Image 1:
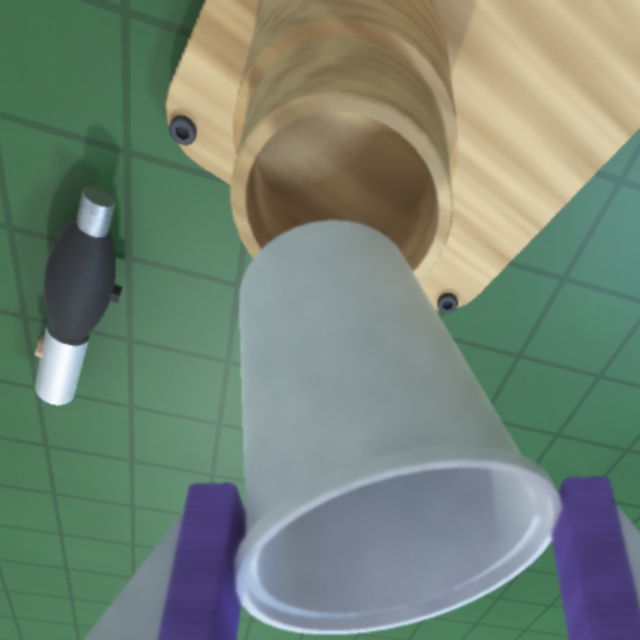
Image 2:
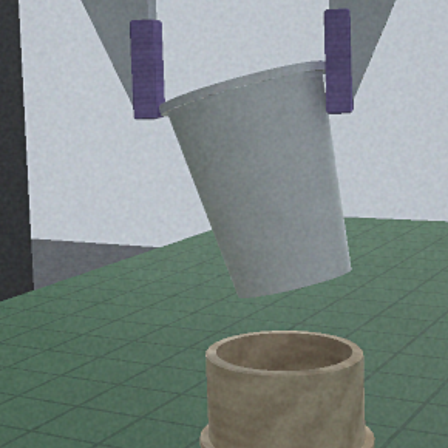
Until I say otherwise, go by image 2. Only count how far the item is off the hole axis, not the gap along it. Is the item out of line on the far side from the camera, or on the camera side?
On the far side from the camera, 5 mm.

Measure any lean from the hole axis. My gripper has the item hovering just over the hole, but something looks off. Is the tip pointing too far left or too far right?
Too far right.

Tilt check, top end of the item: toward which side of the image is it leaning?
Left

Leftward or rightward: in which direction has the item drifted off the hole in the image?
Rightward

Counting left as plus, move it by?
3 mm

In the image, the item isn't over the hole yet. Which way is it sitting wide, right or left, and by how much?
Right, 3 mm

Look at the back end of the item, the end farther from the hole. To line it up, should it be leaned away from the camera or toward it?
Toward it
